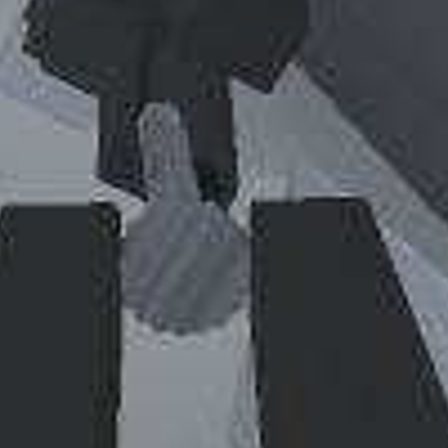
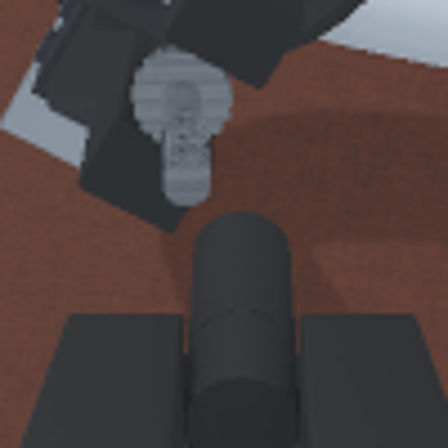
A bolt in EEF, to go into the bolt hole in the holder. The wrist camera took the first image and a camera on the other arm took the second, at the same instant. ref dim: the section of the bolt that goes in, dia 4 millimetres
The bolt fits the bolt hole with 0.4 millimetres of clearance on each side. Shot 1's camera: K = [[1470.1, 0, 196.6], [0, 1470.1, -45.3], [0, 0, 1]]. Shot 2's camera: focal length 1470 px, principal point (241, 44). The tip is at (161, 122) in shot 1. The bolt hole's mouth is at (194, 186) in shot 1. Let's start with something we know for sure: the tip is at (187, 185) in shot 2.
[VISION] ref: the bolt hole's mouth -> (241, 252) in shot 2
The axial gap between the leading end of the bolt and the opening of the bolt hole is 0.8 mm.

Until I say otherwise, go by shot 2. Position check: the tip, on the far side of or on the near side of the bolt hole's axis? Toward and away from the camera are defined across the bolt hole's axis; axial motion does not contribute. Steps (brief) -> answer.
Shot 2: tip at (187, 185), bolt hole at (241, 252)
Shot 1: tip at (161, 122), bolt hole at (194, 186)
Let g be the gap along the axis, d the offset away from shot 2's camera, and s the offset to the right in shot 2
s ≈ -4.6 mm
In shot 2 it looks 5.3 mm out along the axis: 0.47 g - 0.88 d - 0.04 s = 5.3
In shot 1 it looks -5.4 mm out along the axis: 0.5 g + 0.41 d + 0.76 s = -5.4
Solving: g = 0.7 mm, d = -5.5 mm
Answer: Near side

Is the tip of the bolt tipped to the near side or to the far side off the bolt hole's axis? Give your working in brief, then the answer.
Tip at (187, 185)
20 mm back along its center line: (182, 104)
If it were straight, that would be at (194, 92)
The difference has a component of 12.3 px to the far side
At about 9.94 px/mm, that's 12.3 / 9.94 = 1.2 mm
Its back end leans asin(1.2 / 20) = 3° that way, so its tip points to the near side
Answer: Near side

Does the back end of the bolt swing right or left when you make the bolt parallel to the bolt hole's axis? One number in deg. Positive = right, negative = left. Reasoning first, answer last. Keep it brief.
Tip at (187, 185)
20 mm back along its center line: (182, 104)
If it were straight, that would be at (194, 92)
The difference has a component of 11.5 px left
At about 10.73 px/mm, that's 11.5 / 10.73 = 1.1 mm
Its back end leans asin(1.1 / 20) = 3° that way, so its tip points right
Answer: 3
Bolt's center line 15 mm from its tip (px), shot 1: (175, 211)
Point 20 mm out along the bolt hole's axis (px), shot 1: (198, 323)
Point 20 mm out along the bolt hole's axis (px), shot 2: (241, 151)
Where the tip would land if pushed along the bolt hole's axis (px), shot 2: (186, 189)
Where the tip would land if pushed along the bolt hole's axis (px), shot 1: (161, 118)
